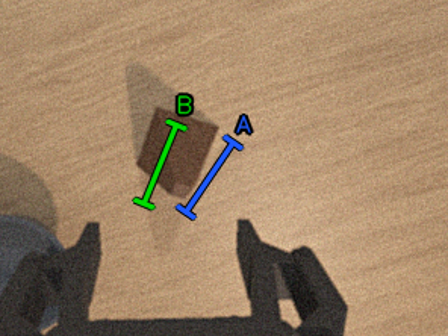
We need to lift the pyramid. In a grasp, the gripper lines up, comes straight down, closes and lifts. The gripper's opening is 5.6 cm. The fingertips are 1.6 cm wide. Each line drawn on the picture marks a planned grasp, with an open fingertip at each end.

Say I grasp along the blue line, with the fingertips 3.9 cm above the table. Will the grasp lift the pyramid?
No
